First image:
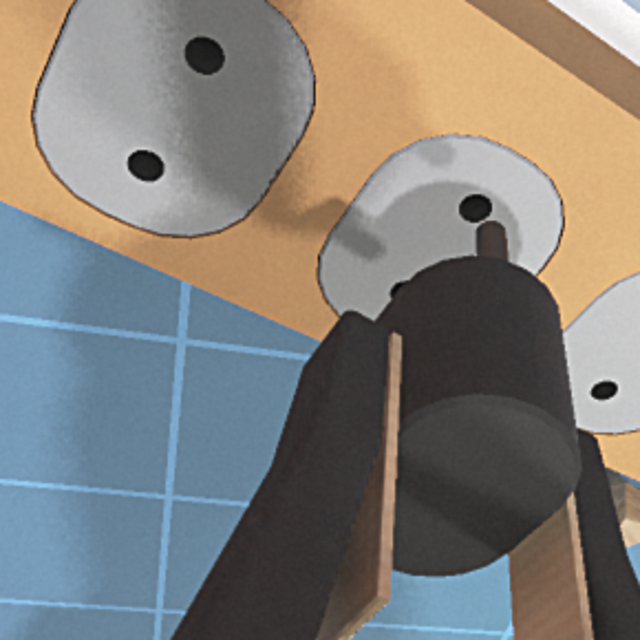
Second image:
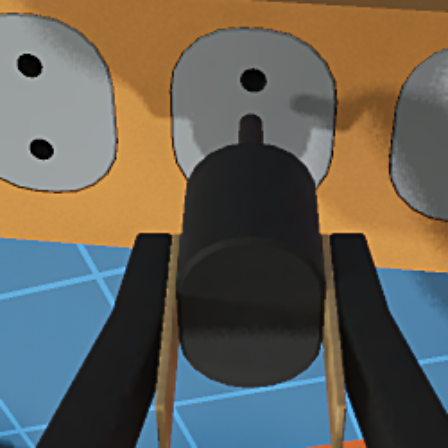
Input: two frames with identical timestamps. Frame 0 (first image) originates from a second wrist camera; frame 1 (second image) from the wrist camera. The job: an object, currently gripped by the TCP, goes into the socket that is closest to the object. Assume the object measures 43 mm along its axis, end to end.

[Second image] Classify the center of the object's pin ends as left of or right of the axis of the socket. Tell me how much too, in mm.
Right, 1.3 mm

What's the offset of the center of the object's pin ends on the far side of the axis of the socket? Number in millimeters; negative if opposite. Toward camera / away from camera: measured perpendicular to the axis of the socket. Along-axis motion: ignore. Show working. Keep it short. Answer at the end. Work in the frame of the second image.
The second image: tip at [250, 165], socket at [252, 123]
The first image: tip at [452, 278], socket at [439, 252]
Let g be the gap along the axis, d the offset away from the second image's camera, and s the offset to the right in the second image
s ≈ 1.3 mm
In the second image it looks 7.8 mm out along the axis: 0.51 g + 0.86 d - 0.01 s = 7.8
In the first image it looks 4.0 mm out along the axis: 0.61 g - 0.52 d - 0.61 s = 4.0
Solving: g = 10.4 mm, d = 2.9 mm
Answer: 2.9

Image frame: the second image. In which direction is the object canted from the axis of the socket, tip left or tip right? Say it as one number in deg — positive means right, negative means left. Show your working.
Tip at [250, 165]
30 mm back along its center line: [250, 265]
If it were straight, that would be at [232, 264]
The difference has a component of 18.7 px right
At about 6.01 px/mm, that's 18.7 / 6.01 = 3.1 mm
Its back end leans asin(3.1 / 30) = 6° that way, so its tip points left
Answer: -6

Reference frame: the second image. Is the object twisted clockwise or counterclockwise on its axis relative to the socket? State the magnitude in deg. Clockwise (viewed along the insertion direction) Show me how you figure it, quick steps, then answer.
Across its tip, its midline runs from [239, 165] to [261, 165]
Matched to the socket, that would run from [239, 165] to [261, 166]
So it's rolled about 1° counterclockwise
Answer: Counterclockwise, 1°

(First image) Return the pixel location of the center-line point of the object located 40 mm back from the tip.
[455, 477]

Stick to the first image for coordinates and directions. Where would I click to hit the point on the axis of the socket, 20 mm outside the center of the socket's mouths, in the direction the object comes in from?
[450, 338]

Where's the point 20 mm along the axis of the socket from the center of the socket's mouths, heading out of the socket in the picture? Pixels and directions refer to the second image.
[241, 180]

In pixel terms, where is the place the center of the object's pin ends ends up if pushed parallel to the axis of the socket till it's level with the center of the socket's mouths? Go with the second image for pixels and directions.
[256, 137]

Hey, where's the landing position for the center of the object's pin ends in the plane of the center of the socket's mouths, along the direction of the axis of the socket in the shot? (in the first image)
[446, 236]
